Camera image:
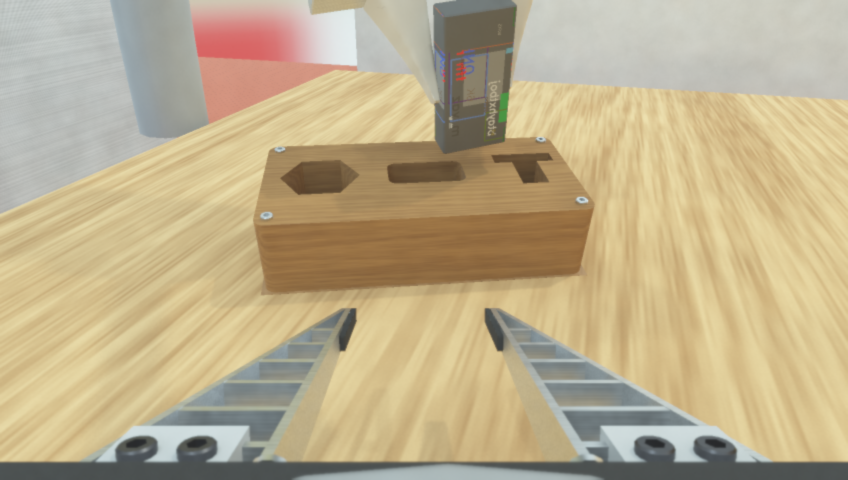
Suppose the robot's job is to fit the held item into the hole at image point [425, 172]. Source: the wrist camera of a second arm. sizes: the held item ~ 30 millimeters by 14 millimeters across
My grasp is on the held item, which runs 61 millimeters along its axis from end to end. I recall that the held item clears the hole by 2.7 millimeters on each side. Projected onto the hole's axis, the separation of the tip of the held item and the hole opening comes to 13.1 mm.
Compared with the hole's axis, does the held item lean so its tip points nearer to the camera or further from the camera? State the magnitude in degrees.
8° further
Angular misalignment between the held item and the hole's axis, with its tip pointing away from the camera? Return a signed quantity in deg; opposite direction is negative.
+8
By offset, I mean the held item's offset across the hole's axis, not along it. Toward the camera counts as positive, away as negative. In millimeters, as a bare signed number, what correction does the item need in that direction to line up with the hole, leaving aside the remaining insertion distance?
7.5
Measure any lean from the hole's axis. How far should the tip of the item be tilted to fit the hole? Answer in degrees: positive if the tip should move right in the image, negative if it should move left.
-2°
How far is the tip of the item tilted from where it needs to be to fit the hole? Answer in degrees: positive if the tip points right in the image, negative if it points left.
+2°
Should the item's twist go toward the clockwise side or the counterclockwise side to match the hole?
clockwise
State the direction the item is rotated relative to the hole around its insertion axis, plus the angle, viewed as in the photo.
counterclockwise, 11°
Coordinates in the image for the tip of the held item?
[469, 140]
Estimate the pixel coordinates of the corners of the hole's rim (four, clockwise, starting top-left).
[386, 163], [459, 160], [467, 180], [389, 184]
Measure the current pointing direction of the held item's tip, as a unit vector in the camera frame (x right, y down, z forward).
[0.03, 0.73, 0.68]
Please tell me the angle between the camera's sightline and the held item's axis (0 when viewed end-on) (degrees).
57
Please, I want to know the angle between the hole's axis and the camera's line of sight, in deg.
62
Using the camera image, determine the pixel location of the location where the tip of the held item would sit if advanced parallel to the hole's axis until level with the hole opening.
[467, 166]
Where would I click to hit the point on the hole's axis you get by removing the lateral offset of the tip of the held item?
[426, 146]
